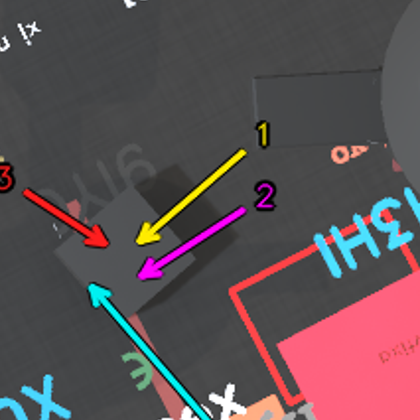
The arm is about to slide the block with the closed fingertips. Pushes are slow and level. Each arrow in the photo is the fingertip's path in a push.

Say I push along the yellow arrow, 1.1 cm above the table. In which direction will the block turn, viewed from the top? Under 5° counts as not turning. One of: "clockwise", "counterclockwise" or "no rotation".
no rotation
